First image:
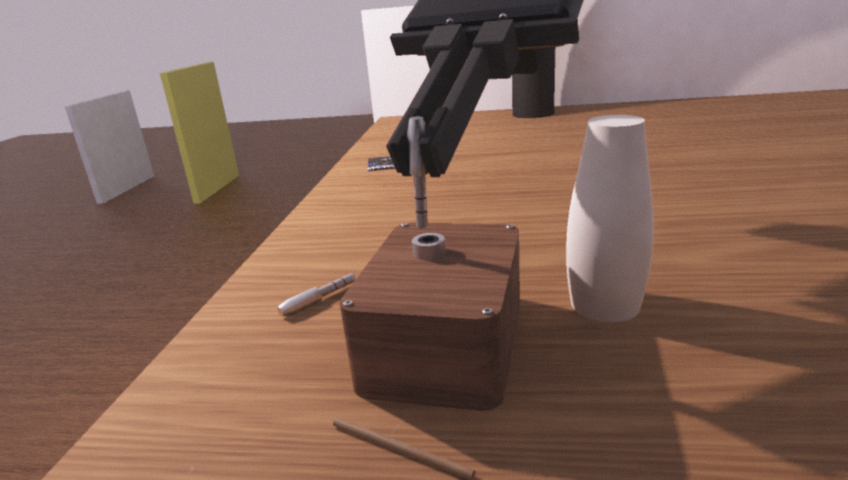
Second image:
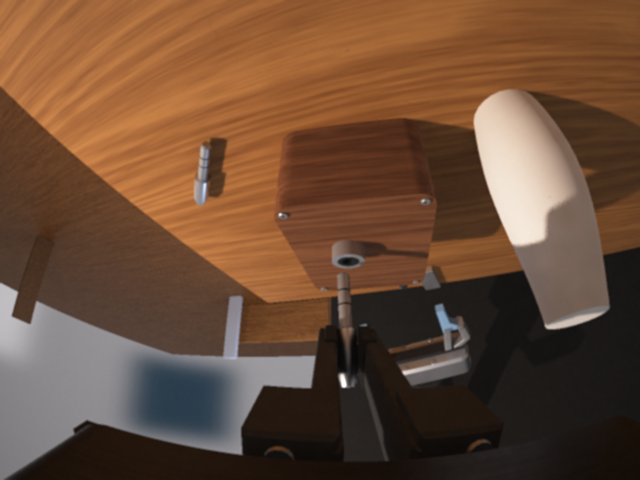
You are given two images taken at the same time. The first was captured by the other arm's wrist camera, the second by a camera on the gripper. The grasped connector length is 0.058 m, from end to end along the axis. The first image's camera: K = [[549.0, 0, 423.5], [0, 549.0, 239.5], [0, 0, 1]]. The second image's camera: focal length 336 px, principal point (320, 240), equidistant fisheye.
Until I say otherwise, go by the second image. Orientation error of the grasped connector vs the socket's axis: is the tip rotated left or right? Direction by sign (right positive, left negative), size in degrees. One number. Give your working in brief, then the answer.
Tip at (343, 274)
50 mm back along its center line: (347, 370)
If it were straight, that would be at (344, 370)
The difference has a component of 3.8 px right
At about 2.12 px/mm, that's 3.8 / 2.12 = 1.8 mm
Its back end leans asin(1.8 / 50) = 2° that way, so its tip points left
Answer: -2

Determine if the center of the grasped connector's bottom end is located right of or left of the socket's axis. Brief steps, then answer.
Tip at (343, 274), socket at (348, 261)
Gap along the axis ≈ 7.0 mm
Pushed straight in, it lands at (343, 261)
Its miss has a component of 5.5 px left
Scale that way ≈ 1.89 px/mm
Offset = 5.5 / 1.89 = 2.9 mm
Answer: Left
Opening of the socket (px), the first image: (428, 239)
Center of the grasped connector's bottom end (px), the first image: (422, 226)
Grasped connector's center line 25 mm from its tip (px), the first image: (419, 182)
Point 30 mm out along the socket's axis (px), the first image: (423, 185)
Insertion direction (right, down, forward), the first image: [0.08, 0.91, 0.40]
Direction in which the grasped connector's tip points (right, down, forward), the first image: [0.05, 0.91, 0.41]
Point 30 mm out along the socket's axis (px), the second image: (349, 316)
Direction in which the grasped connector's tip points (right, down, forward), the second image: [-0.02, -0.87, 0.49]
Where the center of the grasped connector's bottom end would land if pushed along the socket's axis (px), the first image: (423, 239)

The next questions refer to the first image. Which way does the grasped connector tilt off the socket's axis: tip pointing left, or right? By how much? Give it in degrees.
2° left

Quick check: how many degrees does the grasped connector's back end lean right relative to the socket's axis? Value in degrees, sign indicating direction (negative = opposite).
2
